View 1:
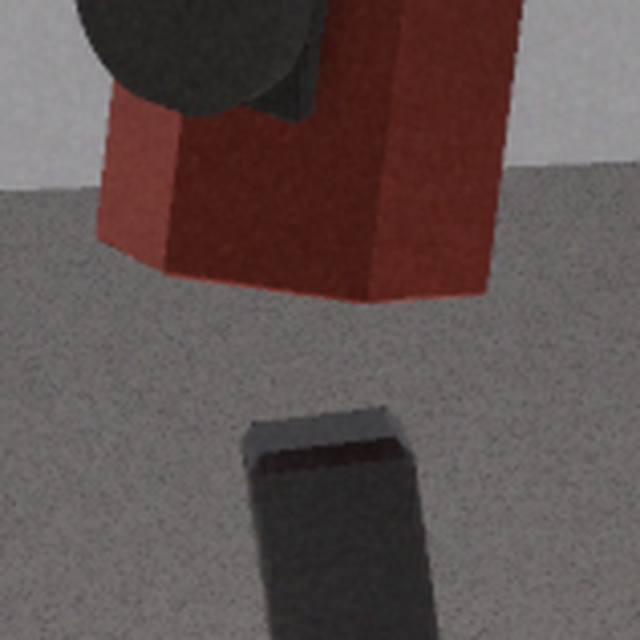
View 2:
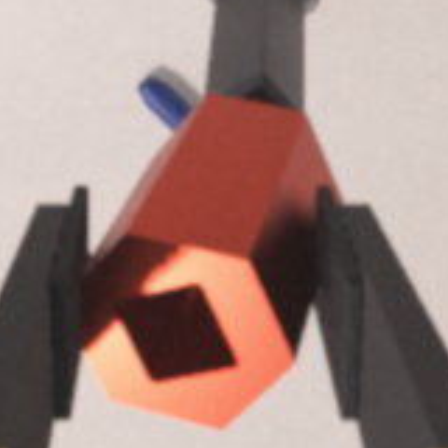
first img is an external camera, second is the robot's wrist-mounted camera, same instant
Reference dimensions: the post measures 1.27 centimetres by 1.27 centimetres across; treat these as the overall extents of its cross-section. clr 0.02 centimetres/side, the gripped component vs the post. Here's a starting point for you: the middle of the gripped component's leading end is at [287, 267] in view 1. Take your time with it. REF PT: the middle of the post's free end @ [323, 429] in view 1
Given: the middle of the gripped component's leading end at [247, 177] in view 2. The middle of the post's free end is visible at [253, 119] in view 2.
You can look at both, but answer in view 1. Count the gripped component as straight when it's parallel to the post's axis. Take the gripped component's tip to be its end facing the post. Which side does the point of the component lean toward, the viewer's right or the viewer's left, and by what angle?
The viewer's left, 14°
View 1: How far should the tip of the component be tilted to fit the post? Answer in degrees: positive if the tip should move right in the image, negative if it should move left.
+14°
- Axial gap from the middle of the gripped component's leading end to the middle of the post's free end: 12.9 mm
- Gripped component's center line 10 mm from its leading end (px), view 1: [302, 141]
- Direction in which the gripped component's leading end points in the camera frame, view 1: [-0.09, 0.99, 0.11]
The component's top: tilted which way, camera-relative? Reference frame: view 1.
Away from the camera.
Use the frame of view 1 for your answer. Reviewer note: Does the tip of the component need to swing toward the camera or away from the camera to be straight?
The tip needs to swing 3° away from the camera.
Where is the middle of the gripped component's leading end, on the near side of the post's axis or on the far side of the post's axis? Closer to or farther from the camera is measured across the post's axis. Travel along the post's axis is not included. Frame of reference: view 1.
Far side
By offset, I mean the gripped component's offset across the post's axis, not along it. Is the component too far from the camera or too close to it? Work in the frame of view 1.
Too far from the camera, by 1.3 mm.
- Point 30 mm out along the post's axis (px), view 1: [270, 54]
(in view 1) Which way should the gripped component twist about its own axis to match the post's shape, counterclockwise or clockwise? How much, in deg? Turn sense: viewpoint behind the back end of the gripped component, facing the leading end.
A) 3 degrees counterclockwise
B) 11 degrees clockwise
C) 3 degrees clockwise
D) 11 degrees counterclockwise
D
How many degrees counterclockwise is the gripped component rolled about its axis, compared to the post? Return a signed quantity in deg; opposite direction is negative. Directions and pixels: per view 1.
-11
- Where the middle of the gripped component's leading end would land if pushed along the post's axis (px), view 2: [250, 126]
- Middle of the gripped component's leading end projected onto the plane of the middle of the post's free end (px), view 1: [309, 426]
